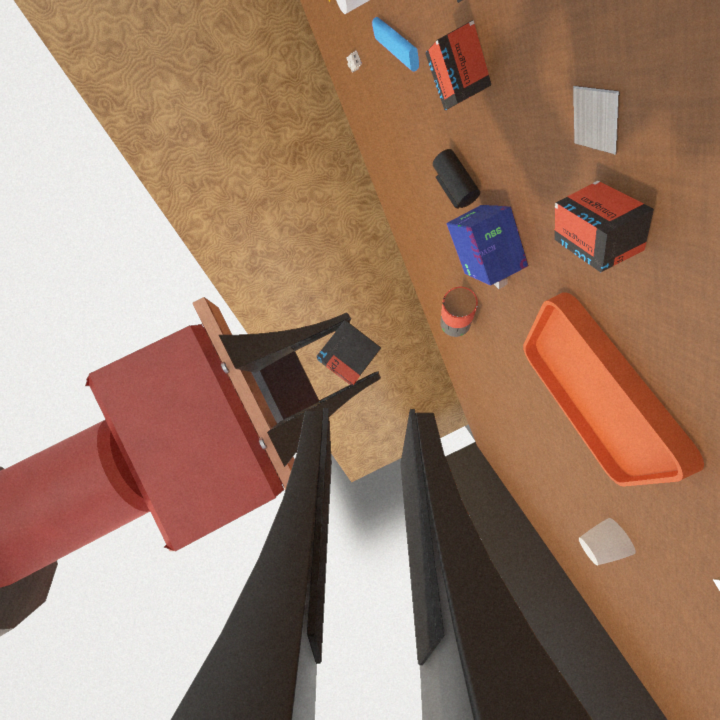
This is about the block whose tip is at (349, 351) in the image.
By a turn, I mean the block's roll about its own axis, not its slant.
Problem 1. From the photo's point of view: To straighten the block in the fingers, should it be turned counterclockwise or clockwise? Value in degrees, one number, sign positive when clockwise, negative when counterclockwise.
25
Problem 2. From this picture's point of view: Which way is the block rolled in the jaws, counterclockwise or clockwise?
Counterclockwise
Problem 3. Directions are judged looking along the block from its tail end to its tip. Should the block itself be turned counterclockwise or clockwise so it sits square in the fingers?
Counterclockwise
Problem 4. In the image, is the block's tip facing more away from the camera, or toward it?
Toward
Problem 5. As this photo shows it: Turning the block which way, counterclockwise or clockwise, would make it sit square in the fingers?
Clockwise
